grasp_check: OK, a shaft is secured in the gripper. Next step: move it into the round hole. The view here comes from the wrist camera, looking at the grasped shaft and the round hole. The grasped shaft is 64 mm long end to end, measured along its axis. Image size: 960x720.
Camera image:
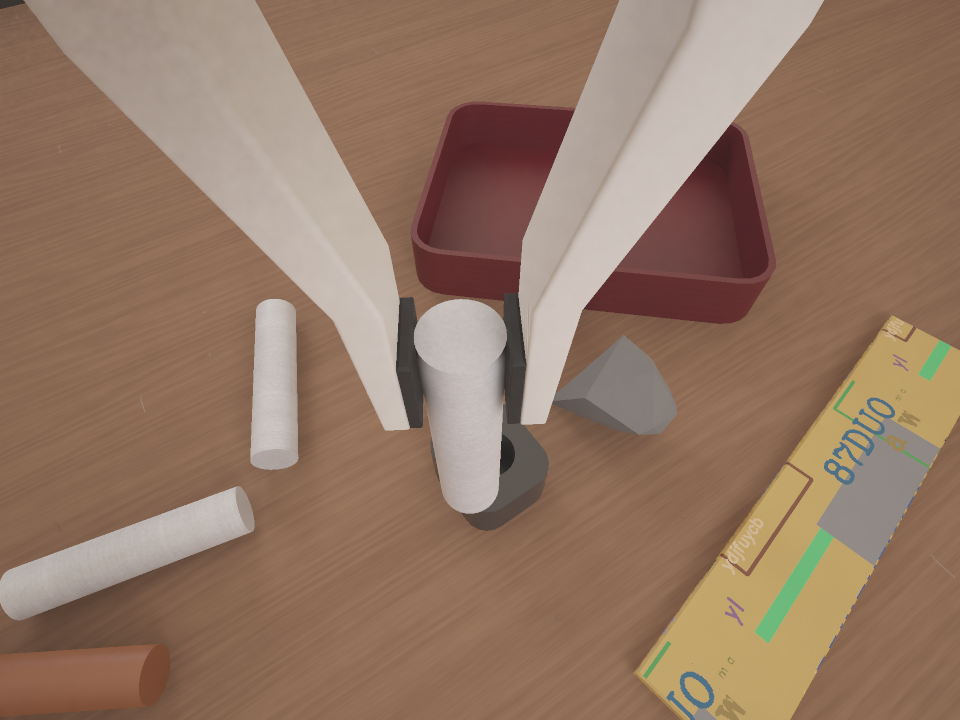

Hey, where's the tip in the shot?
(470, 485)

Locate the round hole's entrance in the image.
(490, 453)

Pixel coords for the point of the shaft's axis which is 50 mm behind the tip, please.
(463, 382)

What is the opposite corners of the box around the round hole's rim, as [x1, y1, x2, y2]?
[465, 431, 515, 476]

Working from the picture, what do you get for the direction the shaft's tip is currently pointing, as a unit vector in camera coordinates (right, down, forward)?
[0.02, 0.56, 0.83]

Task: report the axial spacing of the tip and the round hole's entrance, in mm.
19 mm

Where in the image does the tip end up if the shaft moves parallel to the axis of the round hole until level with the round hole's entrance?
(471, 510)

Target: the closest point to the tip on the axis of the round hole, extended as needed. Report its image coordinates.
(490, 423)

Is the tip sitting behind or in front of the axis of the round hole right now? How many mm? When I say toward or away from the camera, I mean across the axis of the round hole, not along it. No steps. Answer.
In front, 18 mm

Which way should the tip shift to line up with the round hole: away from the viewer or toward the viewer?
Away

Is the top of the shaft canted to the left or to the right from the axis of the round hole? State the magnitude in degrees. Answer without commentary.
0°

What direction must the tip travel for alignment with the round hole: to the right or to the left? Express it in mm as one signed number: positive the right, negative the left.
6

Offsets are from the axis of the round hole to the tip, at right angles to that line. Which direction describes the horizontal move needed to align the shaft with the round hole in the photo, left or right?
Right

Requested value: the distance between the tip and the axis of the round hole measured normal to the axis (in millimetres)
19 mm
